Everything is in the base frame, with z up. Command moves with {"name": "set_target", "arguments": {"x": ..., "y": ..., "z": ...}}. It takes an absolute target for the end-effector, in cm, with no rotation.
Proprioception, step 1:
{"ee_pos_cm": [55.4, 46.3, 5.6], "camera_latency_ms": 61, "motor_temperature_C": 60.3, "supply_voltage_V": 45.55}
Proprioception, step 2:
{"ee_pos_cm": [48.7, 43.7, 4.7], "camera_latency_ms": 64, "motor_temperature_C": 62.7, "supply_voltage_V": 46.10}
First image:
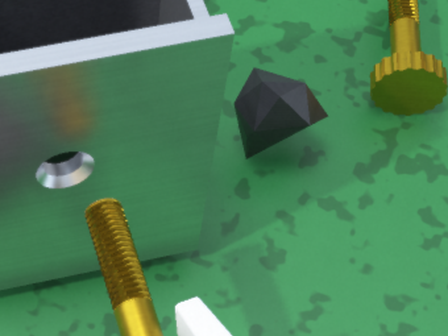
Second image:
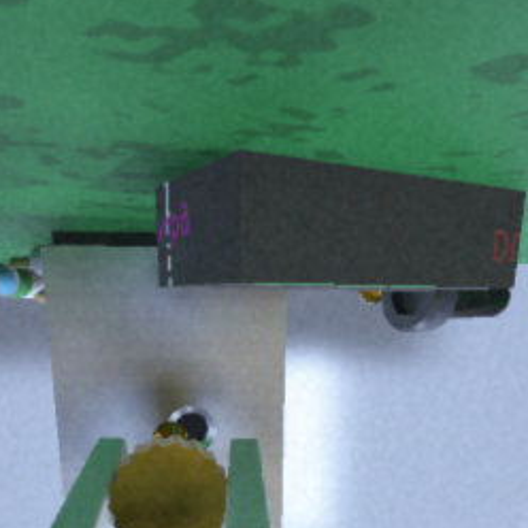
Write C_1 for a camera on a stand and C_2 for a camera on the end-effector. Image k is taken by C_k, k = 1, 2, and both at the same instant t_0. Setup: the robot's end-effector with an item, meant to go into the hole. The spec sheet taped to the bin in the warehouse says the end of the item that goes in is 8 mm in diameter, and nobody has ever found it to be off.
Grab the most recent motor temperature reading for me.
62.7 C
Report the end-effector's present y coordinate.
43.7
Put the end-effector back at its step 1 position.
{"name": "set_target", "arguments": {"x": 55.4, "y": 46.3, "z": 5.6}}
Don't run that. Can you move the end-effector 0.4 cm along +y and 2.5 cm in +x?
{"name": "set_target", "arguments": {"x": 51.2, "y": 44.1, "z": 4.7}}
